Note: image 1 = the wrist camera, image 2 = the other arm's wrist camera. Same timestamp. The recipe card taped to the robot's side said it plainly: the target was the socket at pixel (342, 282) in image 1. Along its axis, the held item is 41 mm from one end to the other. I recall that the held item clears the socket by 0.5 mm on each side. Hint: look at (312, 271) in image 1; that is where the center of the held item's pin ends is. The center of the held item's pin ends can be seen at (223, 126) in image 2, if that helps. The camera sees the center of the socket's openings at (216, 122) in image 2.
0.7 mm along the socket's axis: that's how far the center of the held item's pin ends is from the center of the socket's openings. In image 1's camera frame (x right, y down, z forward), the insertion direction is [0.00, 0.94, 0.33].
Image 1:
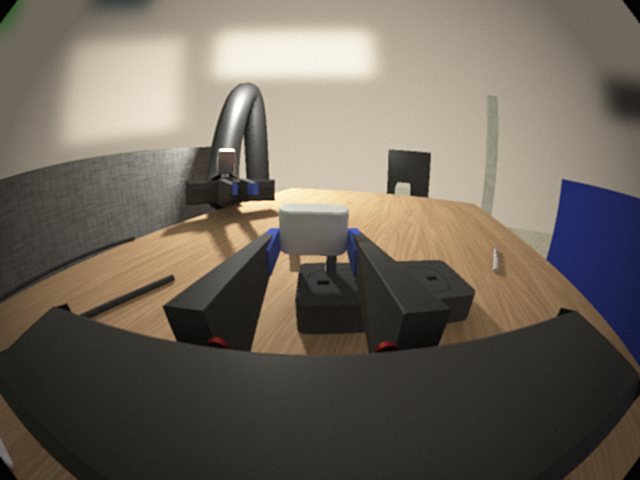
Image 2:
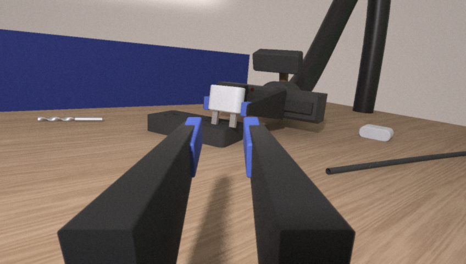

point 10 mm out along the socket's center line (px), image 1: (342, 266)
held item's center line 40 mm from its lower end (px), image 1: (313, 210)
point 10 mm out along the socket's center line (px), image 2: (216, 113)
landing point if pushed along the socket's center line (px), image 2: (223, 126)
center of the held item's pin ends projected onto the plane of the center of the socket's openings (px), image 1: (312, 272)

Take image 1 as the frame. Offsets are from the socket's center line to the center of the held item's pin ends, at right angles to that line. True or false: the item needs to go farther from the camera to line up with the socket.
False

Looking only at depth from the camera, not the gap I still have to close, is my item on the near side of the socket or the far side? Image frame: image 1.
It's on the far side.

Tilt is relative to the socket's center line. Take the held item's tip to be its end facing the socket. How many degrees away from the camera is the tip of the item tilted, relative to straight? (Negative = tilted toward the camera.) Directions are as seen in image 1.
7°

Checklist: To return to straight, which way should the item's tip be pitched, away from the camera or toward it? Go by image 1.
The tip should be pitched 7° toward the camera.

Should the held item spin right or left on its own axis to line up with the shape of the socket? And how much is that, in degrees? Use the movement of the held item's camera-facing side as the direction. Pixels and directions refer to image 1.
right, 1°

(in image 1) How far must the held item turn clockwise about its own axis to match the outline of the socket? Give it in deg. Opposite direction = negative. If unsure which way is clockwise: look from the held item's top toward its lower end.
-1

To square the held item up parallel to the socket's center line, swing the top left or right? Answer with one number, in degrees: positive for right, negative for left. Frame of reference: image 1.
-2

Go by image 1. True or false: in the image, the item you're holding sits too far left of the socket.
True

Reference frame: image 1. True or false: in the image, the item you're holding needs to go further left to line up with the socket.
False
